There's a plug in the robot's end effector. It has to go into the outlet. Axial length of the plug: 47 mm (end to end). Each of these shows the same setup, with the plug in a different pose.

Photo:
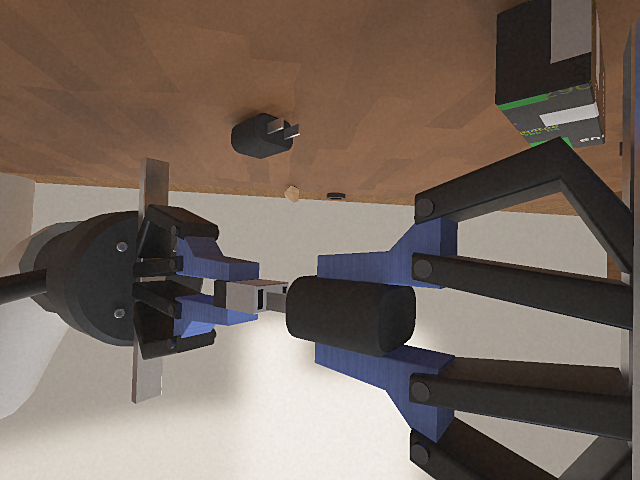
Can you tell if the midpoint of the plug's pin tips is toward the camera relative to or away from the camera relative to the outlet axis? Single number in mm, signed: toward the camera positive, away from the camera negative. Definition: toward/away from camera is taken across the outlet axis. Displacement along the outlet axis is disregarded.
0.0

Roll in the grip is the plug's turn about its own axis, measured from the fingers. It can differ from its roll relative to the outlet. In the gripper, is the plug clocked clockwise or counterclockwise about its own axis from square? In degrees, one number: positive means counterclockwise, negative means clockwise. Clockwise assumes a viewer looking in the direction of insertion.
0

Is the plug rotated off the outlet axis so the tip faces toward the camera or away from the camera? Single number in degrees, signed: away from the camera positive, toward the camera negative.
0

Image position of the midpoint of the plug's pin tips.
(279, 298)

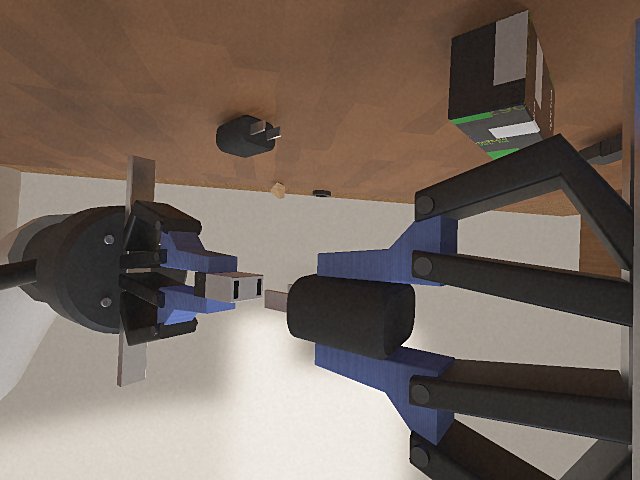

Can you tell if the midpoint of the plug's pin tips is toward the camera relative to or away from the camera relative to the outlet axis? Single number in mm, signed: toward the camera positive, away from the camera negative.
+5.0

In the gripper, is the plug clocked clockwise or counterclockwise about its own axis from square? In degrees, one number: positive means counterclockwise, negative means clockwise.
+4

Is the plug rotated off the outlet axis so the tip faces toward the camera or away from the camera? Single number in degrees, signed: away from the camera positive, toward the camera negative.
-2

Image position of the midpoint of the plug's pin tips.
(277, 295)

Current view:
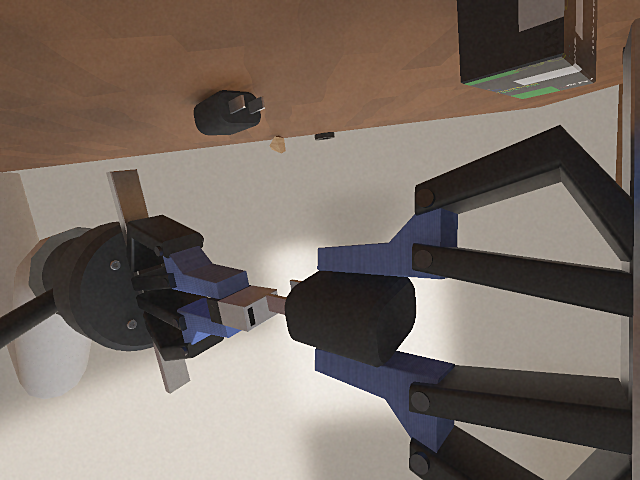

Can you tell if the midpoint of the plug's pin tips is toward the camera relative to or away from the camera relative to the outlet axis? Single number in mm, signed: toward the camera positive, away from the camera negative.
+3.3

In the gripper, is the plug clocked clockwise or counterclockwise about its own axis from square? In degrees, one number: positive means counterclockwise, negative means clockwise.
+20

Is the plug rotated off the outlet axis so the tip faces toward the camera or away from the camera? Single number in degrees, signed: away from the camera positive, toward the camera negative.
-1

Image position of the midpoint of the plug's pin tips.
(280, 294)

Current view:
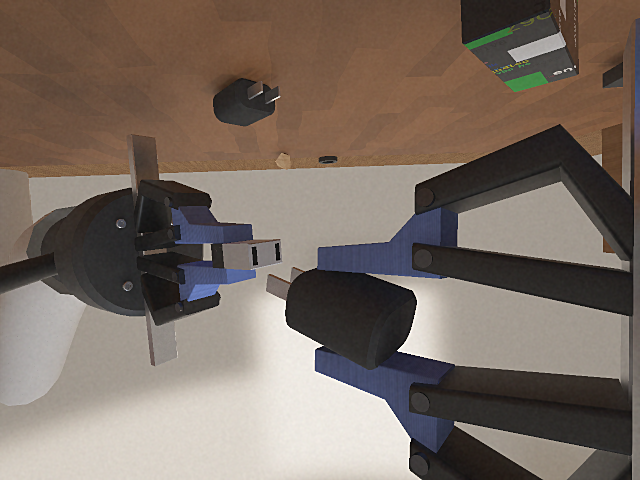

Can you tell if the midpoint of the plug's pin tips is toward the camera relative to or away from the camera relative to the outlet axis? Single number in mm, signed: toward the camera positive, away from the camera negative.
+4.5

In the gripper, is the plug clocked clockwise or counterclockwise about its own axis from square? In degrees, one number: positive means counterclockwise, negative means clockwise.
+9

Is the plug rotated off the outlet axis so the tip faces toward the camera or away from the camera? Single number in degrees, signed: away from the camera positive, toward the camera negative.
-4

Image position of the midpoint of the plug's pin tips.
(279, 278)

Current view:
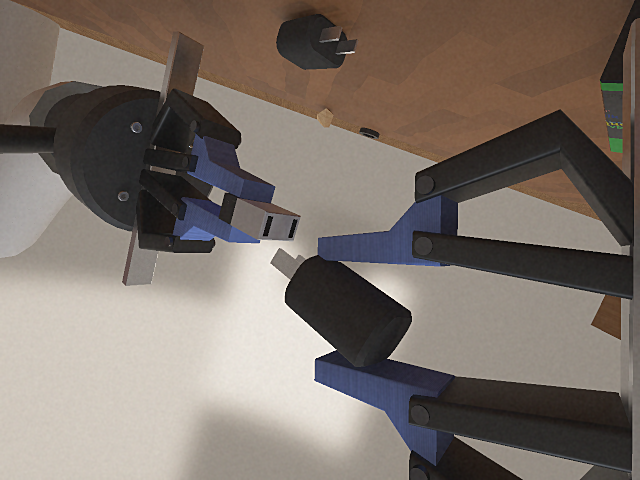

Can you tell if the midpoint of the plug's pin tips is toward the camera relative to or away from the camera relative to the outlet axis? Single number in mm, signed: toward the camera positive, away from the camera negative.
-6.8

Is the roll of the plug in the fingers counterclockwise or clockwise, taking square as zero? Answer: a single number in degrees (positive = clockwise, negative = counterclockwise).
+12

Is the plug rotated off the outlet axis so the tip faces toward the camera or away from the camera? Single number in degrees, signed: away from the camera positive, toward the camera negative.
-4

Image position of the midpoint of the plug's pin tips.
(285, 258)

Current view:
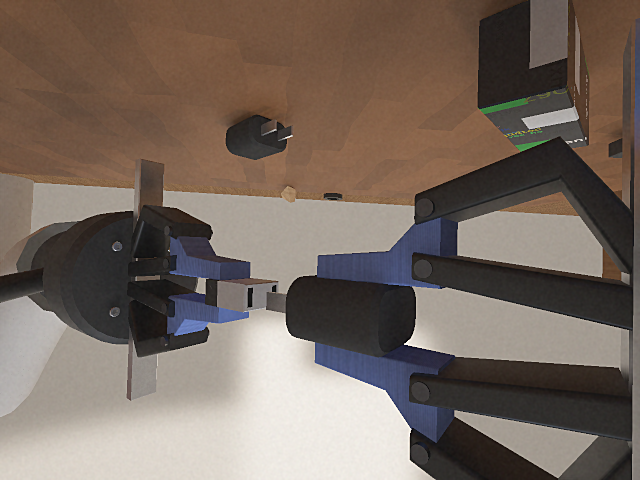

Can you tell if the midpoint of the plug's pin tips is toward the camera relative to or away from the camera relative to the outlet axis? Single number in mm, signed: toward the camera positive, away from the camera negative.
0.0

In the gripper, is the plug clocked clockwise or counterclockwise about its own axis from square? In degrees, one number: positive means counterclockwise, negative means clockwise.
0

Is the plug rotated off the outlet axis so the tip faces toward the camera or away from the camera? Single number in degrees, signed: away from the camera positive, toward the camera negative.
0

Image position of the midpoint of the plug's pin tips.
(279, 298)
